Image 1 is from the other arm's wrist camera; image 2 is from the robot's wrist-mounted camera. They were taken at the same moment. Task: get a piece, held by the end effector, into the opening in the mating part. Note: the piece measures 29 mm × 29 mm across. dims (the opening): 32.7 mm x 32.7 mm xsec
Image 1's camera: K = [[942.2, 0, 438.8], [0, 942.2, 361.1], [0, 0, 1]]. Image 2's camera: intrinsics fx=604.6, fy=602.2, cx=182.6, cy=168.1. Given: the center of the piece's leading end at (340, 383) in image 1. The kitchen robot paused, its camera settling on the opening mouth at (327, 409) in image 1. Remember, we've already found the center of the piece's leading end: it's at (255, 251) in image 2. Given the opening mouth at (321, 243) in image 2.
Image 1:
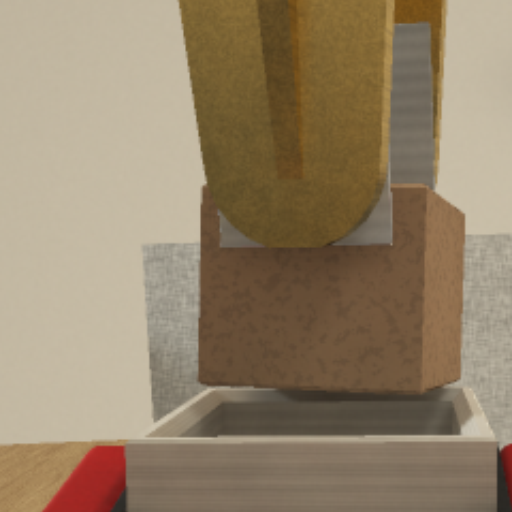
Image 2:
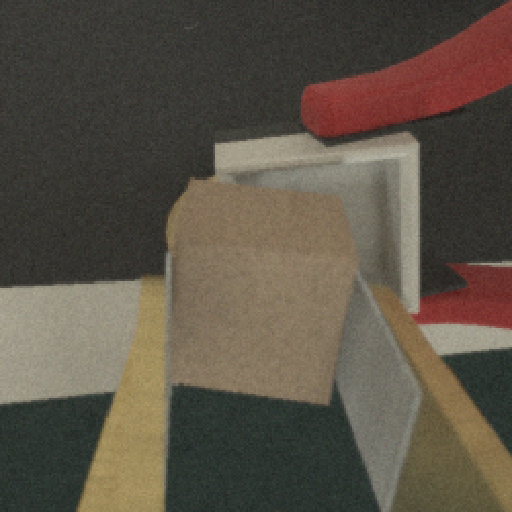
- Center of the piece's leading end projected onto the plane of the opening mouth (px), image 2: (255, 247)
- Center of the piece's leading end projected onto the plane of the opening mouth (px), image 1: (340, 393)
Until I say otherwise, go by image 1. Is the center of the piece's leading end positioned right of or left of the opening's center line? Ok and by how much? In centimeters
Right, 0.2 cm
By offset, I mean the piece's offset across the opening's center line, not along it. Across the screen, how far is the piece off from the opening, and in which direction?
2 mm to the right
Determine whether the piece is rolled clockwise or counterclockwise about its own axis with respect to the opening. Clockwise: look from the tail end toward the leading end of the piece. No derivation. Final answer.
Clockwise
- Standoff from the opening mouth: 0.1 cm
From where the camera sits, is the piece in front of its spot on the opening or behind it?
behind
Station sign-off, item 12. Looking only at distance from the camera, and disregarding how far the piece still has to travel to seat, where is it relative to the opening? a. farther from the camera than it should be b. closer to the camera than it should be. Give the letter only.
a
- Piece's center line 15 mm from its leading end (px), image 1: (343, 275)
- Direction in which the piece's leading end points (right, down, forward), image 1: [-0.03, 1.00, 0.04]
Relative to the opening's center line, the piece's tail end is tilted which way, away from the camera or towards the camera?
Away
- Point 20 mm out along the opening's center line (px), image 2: (340, 299)
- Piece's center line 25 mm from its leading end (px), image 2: (254, 322)
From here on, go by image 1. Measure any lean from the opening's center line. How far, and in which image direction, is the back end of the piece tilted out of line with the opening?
2° to the right
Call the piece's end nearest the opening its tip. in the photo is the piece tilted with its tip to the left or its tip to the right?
left
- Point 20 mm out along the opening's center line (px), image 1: (325, 248)
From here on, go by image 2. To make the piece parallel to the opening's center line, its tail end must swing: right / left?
Right
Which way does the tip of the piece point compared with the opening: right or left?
Right
